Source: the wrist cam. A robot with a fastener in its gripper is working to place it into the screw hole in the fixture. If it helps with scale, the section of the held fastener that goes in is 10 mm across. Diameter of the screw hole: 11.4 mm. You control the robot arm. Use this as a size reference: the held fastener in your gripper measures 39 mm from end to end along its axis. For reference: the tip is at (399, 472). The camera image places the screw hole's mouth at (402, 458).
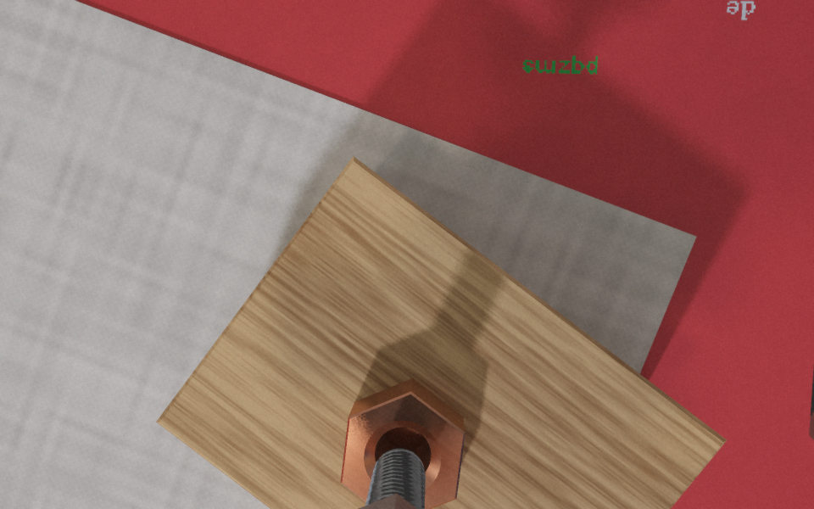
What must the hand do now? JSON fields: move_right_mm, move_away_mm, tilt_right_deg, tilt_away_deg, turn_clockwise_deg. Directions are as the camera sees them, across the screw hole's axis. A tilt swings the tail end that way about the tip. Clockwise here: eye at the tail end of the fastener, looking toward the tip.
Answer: {"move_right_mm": 0.2, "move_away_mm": -0.4, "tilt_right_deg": 0, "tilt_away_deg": 0, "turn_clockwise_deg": 0}
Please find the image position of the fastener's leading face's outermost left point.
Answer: (374, 469)
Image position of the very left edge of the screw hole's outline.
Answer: (374, 454)
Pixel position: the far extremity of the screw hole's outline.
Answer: (398, 486)
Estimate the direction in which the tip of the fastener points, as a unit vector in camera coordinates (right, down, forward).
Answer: [0.04, -0.06, 1.00]
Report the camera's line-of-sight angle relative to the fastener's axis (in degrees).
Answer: 22°
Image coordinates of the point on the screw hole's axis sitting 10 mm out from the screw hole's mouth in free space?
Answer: (399, 479)
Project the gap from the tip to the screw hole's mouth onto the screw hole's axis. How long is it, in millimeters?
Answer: 6.1 mm
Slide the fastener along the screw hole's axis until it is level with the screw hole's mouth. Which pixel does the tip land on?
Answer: (401, 460)
